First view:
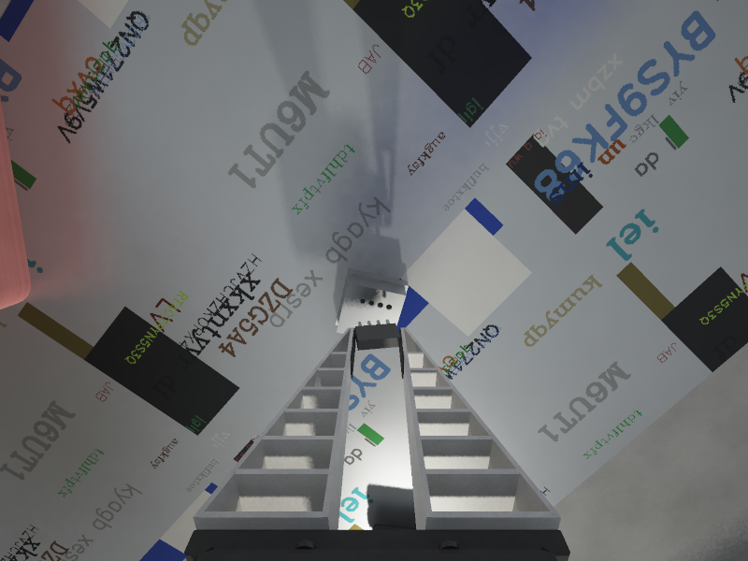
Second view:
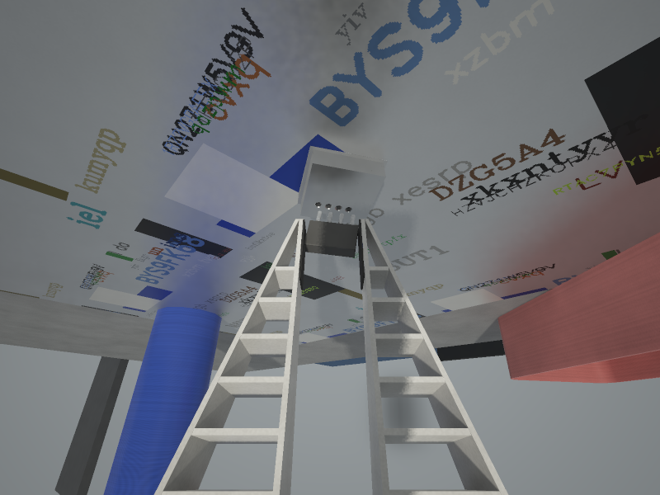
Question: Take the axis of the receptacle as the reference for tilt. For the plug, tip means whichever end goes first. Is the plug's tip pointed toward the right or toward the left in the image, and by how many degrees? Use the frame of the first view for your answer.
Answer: Toward the left, 9.1°

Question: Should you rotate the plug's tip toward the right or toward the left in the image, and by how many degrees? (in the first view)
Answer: Toward the right, 9.1°

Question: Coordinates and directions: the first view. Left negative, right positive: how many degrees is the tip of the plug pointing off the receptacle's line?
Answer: -9.1°

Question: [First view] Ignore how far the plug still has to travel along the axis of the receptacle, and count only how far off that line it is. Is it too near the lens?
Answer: No

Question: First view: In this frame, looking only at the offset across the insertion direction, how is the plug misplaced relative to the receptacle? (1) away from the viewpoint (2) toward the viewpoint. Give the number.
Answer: 1

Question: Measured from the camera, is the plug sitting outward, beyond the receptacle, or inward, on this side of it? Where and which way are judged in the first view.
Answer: Outward

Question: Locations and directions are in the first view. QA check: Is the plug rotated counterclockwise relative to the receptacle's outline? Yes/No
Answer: Yes

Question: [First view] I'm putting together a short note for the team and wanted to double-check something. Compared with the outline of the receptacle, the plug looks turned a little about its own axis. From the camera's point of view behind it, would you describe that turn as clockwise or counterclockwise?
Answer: Counterclockwise

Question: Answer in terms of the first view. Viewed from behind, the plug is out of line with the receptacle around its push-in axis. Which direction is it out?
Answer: Counterclockwise

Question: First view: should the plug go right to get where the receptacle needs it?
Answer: yes

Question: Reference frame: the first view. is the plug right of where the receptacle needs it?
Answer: no

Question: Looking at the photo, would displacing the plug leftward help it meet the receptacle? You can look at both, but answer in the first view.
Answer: No
